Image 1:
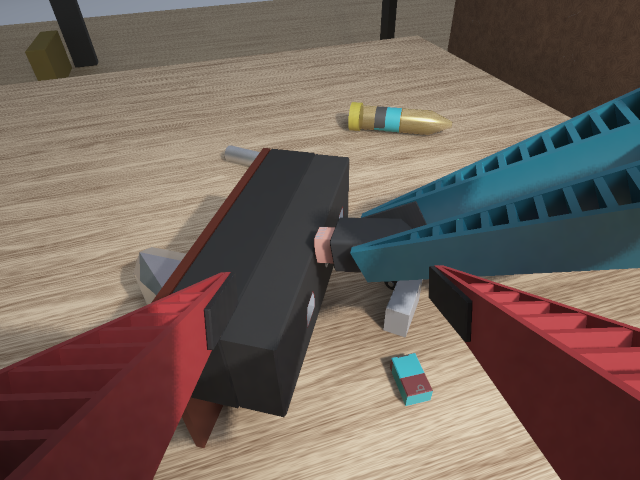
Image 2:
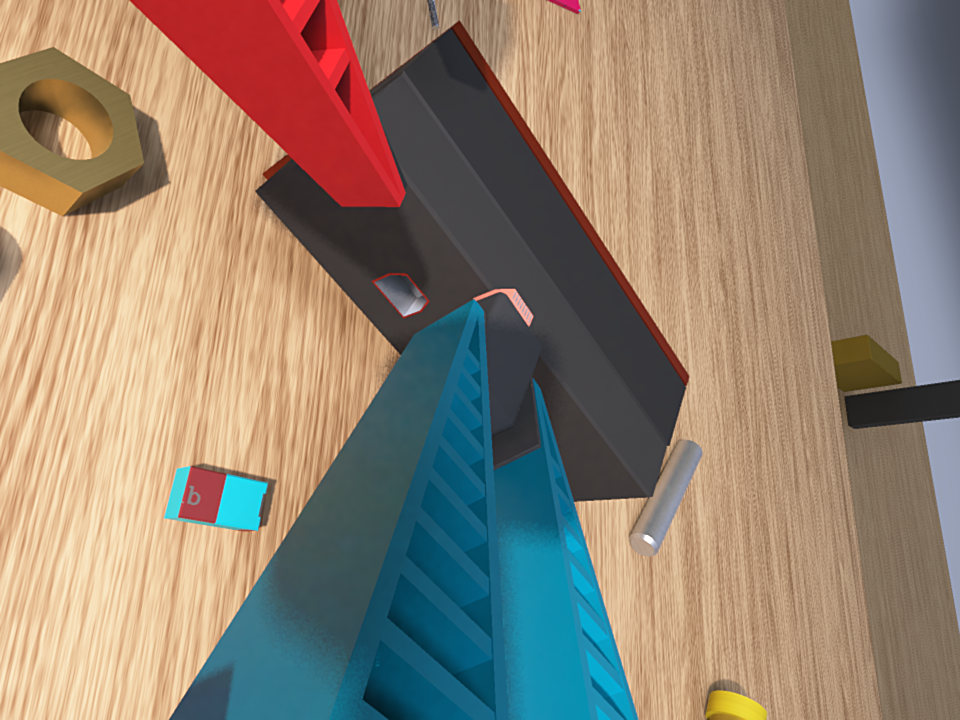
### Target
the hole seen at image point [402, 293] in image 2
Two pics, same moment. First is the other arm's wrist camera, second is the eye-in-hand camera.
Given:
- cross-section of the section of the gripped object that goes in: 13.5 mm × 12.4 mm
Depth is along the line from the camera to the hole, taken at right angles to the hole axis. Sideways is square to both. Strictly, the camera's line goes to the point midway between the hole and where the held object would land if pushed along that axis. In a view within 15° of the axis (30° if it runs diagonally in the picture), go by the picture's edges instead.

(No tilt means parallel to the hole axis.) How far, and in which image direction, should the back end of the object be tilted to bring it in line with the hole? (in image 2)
3° to the left
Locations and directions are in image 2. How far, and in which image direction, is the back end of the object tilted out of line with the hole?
3° to the right
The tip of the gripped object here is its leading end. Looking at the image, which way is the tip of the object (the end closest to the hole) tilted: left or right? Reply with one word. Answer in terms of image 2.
left
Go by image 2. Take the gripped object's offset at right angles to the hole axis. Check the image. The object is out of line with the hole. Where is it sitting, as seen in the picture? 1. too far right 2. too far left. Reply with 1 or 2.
1
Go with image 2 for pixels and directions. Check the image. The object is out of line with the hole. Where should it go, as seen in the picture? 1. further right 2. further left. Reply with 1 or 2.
2
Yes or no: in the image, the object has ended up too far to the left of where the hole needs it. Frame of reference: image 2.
No
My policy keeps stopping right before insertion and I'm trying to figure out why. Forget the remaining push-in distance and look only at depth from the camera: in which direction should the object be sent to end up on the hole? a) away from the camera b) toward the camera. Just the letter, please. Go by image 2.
a
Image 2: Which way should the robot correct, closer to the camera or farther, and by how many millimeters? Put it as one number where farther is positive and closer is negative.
+20 mm
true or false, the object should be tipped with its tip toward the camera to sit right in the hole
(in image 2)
true
